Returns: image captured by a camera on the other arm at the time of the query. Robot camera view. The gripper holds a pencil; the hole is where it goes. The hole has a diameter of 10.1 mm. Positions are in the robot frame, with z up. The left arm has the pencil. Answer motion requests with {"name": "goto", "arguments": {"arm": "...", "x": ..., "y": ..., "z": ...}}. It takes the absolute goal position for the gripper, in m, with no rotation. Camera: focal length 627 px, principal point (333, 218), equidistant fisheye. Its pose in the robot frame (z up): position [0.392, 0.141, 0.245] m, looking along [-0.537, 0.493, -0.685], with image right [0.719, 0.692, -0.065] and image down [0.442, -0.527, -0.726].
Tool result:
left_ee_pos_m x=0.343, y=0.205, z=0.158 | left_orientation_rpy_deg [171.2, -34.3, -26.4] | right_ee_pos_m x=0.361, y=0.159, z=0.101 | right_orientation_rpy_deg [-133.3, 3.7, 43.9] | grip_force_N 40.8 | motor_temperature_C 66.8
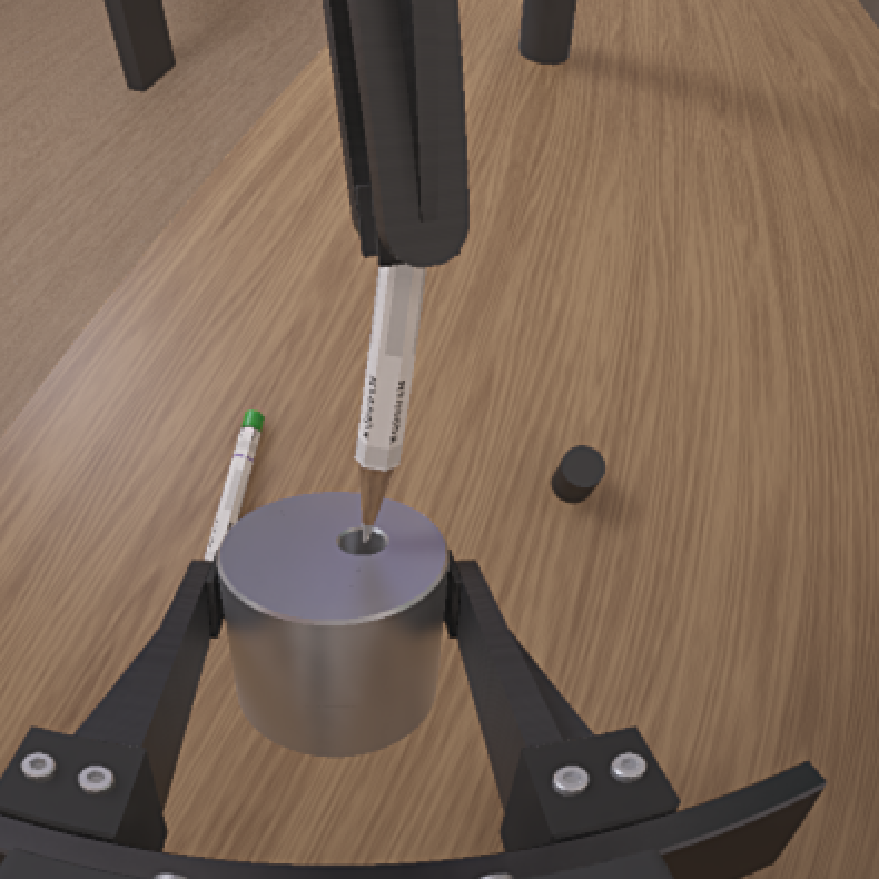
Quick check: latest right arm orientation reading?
[-133.3, 3.7, 43.9]
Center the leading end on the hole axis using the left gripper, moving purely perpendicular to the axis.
{"name": "goto", "arguments": {"arm": "left", "x": 0.341, "y": 0.206, "z": 0.157}}
